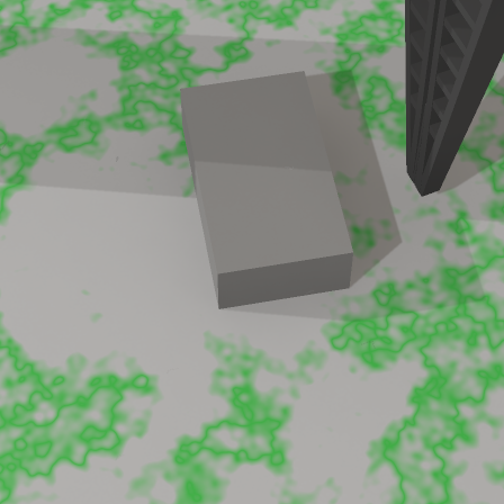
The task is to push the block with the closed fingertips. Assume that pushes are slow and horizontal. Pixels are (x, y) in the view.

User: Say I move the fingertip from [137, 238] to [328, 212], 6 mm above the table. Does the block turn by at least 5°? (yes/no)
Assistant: yes
